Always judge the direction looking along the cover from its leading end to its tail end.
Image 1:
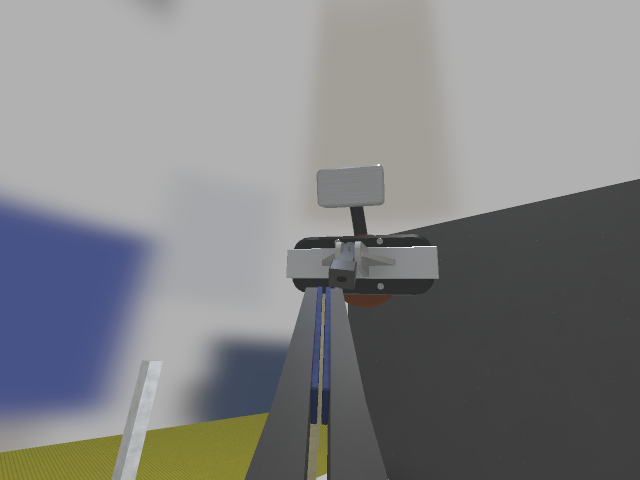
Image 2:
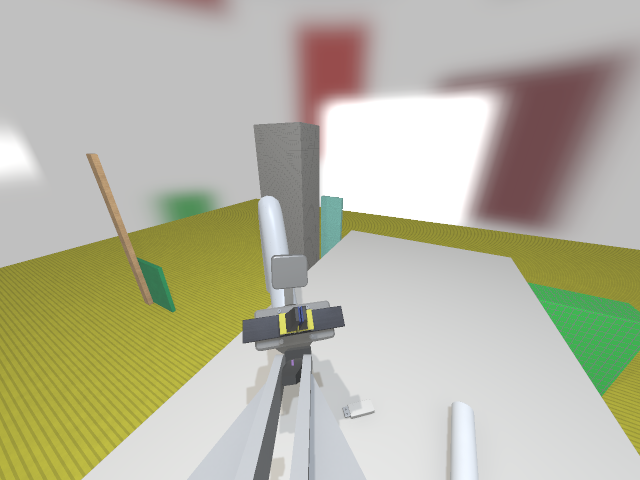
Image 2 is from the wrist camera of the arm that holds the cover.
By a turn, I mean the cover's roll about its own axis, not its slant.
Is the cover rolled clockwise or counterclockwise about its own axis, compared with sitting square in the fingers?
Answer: Clockwise
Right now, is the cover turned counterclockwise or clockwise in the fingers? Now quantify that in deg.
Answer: Clockwise, 7°
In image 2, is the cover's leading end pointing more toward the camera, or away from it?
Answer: Away
